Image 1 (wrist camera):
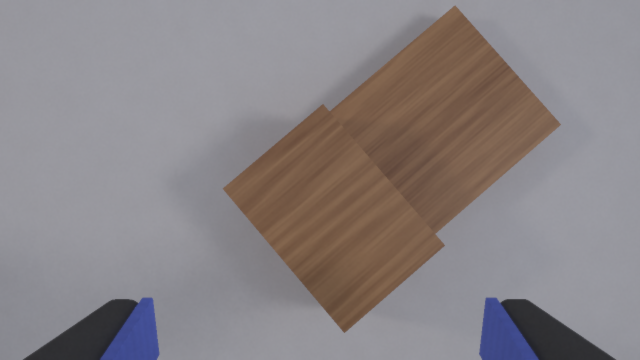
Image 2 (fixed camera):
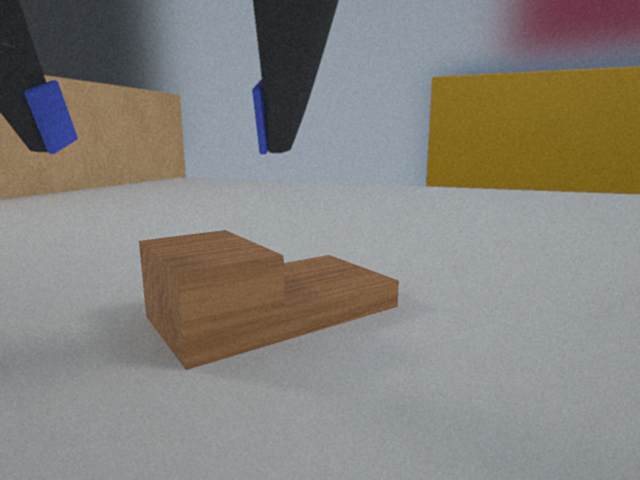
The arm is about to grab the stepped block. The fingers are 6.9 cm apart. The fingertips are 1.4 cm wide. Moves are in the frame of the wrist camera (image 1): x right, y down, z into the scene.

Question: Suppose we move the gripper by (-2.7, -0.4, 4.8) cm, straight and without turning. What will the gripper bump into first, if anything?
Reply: The stepped block
